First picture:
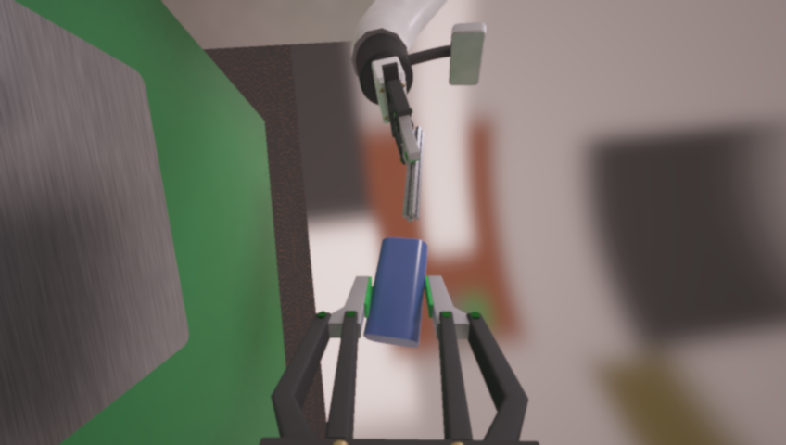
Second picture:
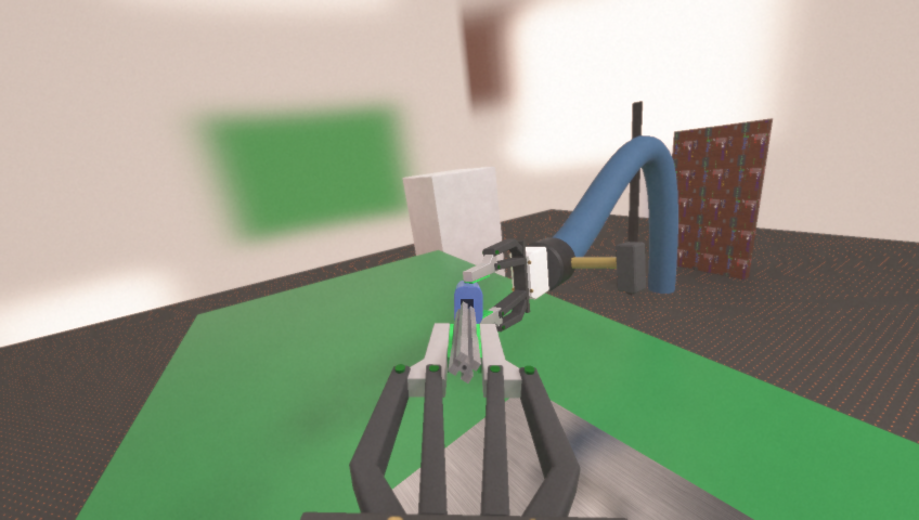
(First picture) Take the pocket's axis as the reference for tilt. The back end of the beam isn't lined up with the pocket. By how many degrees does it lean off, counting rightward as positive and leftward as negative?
-3°

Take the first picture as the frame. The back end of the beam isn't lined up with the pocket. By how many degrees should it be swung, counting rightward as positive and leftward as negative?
+3°
